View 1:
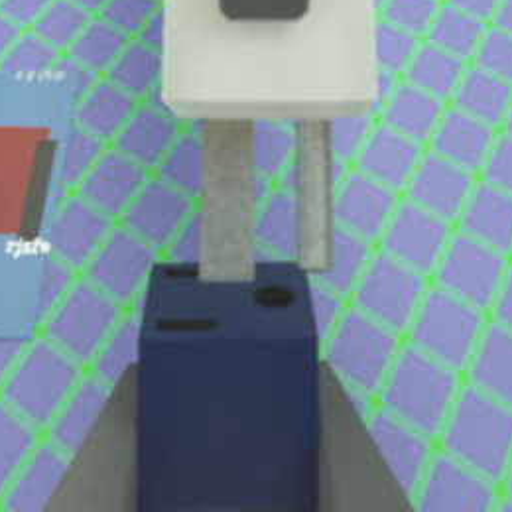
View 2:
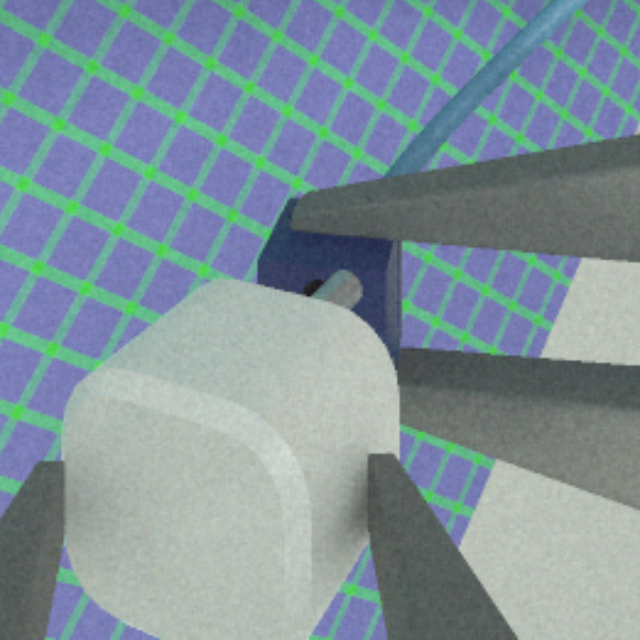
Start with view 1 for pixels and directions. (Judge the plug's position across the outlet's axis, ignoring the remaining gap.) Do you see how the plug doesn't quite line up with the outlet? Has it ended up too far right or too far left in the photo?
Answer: It's ended up too far right.

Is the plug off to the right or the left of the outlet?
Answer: It's off to the right.

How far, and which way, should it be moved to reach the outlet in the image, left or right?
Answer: 5 mm left

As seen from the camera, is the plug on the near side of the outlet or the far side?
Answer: near

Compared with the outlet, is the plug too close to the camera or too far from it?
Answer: Too close

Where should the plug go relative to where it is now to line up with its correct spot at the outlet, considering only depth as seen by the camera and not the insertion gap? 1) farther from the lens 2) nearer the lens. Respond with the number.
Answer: 1

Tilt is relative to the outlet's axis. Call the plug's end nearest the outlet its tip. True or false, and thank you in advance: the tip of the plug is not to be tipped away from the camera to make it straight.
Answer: False

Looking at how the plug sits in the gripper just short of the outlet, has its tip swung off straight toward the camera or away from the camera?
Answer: Its tip has swung 15° toward the camera.
